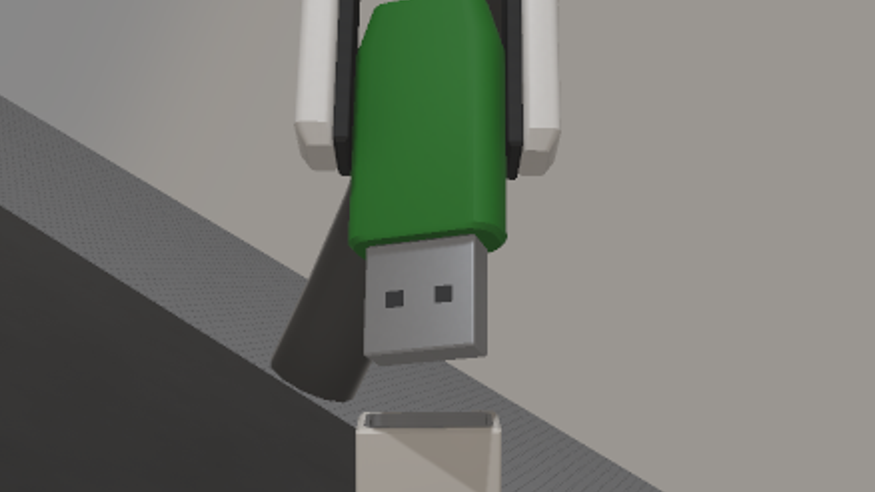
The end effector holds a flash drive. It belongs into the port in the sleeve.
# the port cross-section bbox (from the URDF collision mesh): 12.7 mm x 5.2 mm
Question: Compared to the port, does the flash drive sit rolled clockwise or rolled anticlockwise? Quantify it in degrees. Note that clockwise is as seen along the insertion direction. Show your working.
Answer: Across its leading end, its midline runs from (370, 361) to (481, 351)
Matched to the port, that would run from (366, 355) to (484, 357)
So it's rolled about 20° clockwise
Answer: 20° clockwise
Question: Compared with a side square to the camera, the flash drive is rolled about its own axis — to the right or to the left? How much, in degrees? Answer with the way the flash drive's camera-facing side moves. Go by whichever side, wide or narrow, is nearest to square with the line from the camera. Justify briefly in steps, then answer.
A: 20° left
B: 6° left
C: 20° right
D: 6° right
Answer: Across its leading end, its midline runs from (370, 361) to (481, 351)
Square to the camera, that would run from (366, 355) to (484, 357)
So it's rolled about 20° to the left
Answer: A
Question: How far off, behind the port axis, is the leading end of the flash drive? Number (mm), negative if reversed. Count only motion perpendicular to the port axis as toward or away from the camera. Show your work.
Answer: Leading end at (425, 356), port at (429, 419)
Gap along the axis ≈ 8.5 mm
Pushed straight in, it lands at (425, 437)
Its miss has a component of 17.3 px toward the viewer
Scale that way ≈ 2.48 px/mm
Offset = 17.3 / 2.48 = 7.0 mm
Answer: -7.0
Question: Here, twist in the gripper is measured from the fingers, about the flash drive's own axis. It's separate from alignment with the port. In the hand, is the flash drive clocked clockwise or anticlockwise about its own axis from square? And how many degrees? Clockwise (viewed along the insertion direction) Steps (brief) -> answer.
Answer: Across its leading end, its midline runs from (370, 361) to (481, 351)
Square in the fingers, that would run from (366, 355) to (484, 357)
So it's rolled about 20° clockwise
Answer: 20° clockwise
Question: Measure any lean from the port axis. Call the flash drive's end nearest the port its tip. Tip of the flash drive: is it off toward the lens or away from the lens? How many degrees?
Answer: Toward the lens, 28°
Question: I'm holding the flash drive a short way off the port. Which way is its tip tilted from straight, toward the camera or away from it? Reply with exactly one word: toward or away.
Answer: toward
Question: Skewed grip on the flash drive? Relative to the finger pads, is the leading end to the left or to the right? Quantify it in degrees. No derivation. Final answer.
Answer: 0°
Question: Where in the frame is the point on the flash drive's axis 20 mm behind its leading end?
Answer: (428, 178)
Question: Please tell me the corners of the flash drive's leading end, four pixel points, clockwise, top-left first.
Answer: (362, 355), (474, 344), (488, 357), (379, 367)
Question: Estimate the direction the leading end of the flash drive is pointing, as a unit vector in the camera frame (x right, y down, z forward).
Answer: [0.01, 0.94, -0.33]
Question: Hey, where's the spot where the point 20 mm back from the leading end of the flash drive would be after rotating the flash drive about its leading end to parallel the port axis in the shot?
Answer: (425, 158)
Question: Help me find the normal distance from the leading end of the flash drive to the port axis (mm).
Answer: 7.0
